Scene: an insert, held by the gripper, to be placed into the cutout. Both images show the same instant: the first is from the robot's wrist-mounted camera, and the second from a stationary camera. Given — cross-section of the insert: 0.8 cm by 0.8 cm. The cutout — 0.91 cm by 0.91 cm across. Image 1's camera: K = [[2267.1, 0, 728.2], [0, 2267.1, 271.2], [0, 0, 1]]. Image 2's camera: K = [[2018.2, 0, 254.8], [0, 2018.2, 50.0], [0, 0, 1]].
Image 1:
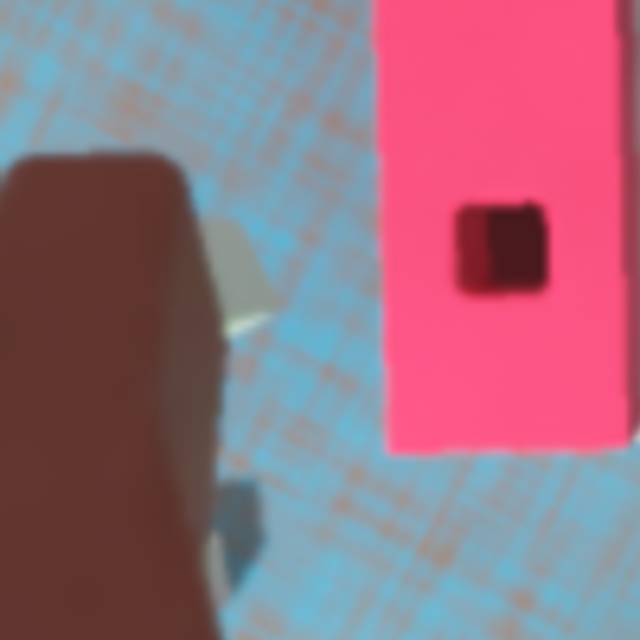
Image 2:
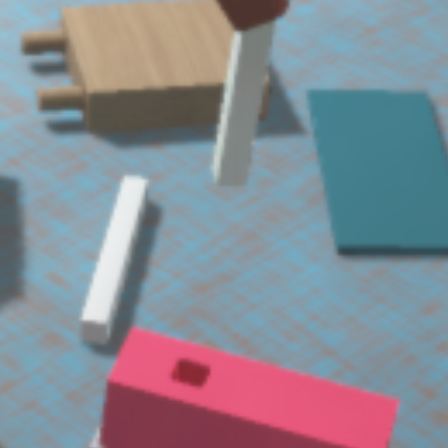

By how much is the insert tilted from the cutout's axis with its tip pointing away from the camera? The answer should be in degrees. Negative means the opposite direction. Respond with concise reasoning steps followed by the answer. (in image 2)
Tip at [229, 176]
30 mm back along its center line: [246, 78]
If it were straight, that would be at [246, 78]
The difference has a component of 0.0 px towards the camera
At about 2.12 px/mm, that's 0.0 / 2.12 = 0.0 mm
Its back end leans asin(0.0 / 30) = 0° that way
Answer: 0

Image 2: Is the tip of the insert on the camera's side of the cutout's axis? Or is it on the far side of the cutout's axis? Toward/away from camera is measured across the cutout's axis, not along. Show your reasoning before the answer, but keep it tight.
Tip at [229, 176], cutout at [191, 372]
Gap along the axis ≈ 54.3 mm
Pushed straight in, it lands at [201, 341]
Its miss has a component of 32.9 px away from the camera
Scale that way ≈ 2.43 px/mm
Offset = 32.9 / 2.43 = 13.5 mm
Answer: far side

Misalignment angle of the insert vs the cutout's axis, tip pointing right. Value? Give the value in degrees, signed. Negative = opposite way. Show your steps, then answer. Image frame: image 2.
Tip at [229, 176]
30 mm back along its center line: [246, 78]
If it were straight, that would be at [246, 78]
The difference has a component of 0.0 px right
At about 4.04 px/mm, that's 0.0 / 4.04 = 0.0 mm
Its back end leans asin(0.0 / 30) = 0° that way
Answer: 0

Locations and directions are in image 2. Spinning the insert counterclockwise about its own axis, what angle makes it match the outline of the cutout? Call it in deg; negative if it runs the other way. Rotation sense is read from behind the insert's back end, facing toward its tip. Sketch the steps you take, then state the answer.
Across its tip, its midline runs from [214, 176] to [244, 176]
Matched to the cutout, that would run from [214, 172] to [244, 180]
So it's rolled about 25° counterclockwise
Answer: -25
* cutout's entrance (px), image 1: [502, 247]
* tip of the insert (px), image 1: [211, 284]
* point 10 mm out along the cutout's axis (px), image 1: [486, 250]
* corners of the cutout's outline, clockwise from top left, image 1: [453, 201], [547, 199], [550, 293], [456, 295]
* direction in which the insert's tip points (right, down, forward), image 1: [0.04, -0.04, 1.00]
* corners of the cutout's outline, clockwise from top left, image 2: [179, 357], [212, 366], [203, 387], [170, 378]
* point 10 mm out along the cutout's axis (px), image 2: [196, 343]
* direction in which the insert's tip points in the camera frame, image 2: [-0.14, 0.85, 0.51]
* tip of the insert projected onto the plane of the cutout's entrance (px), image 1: [362, 260]

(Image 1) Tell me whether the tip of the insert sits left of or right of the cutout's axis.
left
